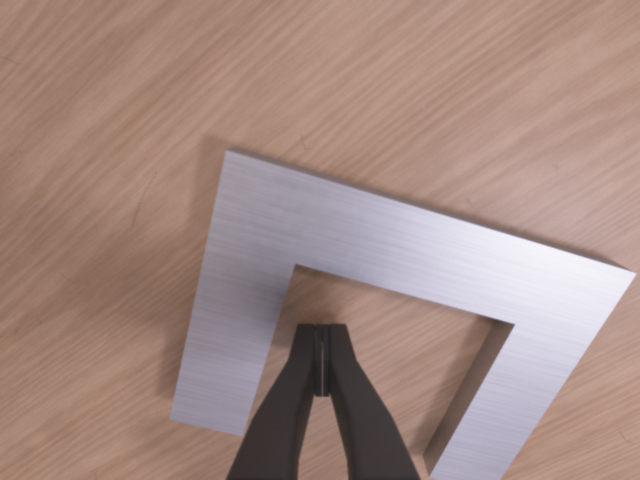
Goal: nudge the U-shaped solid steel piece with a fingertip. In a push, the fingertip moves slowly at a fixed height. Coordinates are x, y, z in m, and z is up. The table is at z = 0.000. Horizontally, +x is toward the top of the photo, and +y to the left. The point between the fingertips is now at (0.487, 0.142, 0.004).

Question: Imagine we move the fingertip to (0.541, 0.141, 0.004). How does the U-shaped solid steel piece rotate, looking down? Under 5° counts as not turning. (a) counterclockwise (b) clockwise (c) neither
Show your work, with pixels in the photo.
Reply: The push goes from (321, 341) to (327, 203).
In the photo, it goes mostly up.
The center of mass is at (391, 320).
The push's line passes left of the center of mass.
Pushing up, left of the center of mass, turns it clockwise.
Answer: b
